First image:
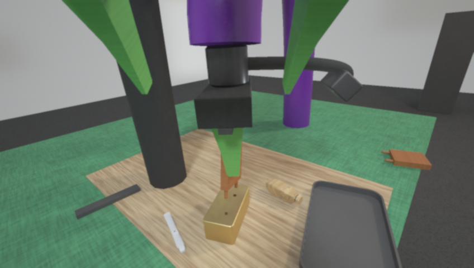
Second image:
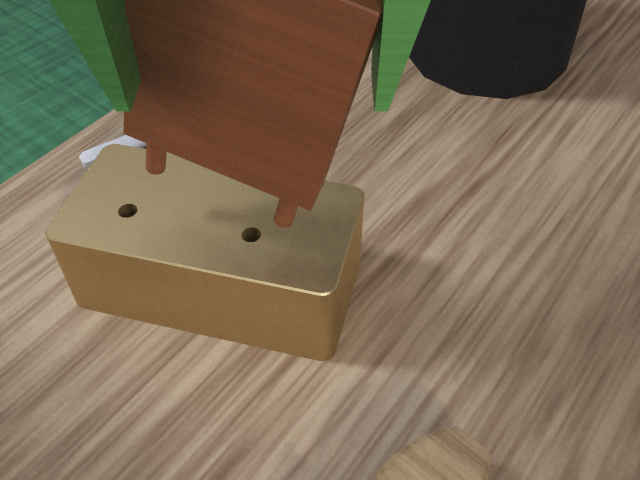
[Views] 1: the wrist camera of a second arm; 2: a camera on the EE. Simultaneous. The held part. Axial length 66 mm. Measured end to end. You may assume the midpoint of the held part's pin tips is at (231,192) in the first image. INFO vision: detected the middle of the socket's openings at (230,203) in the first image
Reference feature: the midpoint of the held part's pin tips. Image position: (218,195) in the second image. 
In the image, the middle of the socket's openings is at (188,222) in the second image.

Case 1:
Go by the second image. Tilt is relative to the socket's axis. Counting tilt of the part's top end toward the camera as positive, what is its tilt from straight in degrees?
7°
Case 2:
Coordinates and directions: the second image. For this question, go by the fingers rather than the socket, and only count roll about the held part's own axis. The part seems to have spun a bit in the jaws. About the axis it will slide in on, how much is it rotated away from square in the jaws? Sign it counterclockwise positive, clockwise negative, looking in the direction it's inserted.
-18°
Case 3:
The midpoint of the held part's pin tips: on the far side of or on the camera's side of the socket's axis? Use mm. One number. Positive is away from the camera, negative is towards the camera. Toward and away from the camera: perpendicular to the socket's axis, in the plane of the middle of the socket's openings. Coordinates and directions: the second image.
-2.9
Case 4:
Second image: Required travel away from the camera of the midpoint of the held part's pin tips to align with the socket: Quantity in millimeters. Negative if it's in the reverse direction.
2.9
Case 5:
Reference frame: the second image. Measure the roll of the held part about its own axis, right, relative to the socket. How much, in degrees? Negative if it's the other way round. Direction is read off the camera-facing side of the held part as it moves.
-3
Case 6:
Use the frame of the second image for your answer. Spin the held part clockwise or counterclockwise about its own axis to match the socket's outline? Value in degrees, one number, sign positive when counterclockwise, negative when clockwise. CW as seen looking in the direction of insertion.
3
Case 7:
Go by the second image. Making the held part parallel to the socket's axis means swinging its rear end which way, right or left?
Left
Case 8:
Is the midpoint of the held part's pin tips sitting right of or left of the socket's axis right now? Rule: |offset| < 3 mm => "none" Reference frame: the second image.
Right
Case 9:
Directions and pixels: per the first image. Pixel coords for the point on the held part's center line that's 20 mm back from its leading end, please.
(231,178)
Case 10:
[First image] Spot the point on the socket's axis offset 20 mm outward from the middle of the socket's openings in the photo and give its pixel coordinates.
(229,191)
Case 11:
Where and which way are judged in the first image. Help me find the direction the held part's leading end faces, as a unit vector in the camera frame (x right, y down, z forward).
[-0.03, 0.98, 0.18]
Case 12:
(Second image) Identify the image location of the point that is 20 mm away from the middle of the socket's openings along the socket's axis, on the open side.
(176,165)
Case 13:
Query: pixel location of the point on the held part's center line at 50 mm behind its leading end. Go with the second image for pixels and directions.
(248,27)
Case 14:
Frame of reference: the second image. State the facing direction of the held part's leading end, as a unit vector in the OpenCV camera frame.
[-0.23, 0.59, 0.77]
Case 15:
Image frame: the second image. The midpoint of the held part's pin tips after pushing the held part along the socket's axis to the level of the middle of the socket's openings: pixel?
(223,224)
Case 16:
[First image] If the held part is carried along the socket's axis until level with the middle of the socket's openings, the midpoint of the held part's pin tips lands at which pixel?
(231,199)
